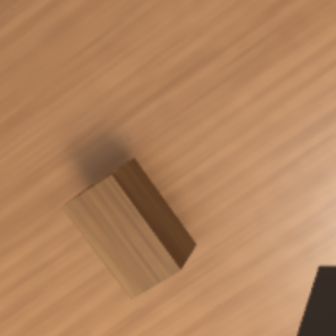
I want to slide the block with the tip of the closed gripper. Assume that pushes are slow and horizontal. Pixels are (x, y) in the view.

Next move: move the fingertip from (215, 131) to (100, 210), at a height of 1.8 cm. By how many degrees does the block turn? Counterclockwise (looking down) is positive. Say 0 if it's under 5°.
54
